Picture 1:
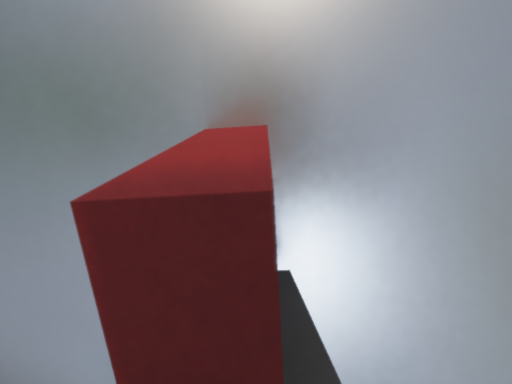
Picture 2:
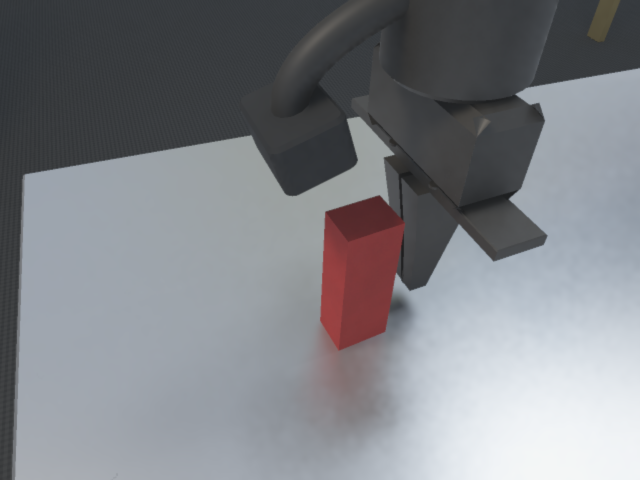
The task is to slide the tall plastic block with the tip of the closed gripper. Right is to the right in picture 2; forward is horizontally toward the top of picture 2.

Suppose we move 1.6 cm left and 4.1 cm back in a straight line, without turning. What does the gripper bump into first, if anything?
The tall plastic block
